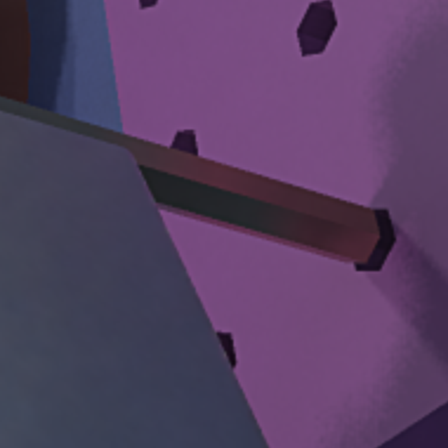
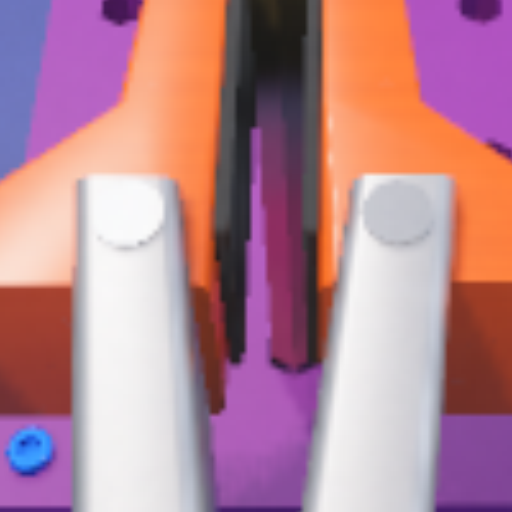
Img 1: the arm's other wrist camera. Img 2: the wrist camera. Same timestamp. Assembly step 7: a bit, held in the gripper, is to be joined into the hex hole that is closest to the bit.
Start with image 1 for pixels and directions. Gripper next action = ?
It's lined up and straight, so guide it straight in.
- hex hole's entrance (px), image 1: [371, 239]
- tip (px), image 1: [362, 236]
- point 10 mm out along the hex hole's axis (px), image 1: [276, 212]
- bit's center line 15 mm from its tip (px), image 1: [216, 193]
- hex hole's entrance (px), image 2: [294, 350]
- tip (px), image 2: [294, 345]
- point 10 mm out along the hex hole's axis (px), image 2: [292, 304]
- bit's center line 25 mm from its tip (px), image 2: [289, 220]
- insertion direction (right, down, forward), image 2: [0.00, 0.69, 0.73]
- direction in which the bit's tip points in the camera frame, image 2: [-0.01, 0.69, 0.73]
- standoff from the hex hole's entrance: 1 mm
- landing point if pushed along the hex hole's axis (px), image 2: [294, 350]
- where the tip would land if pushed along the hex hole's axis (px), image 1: [371, 239]
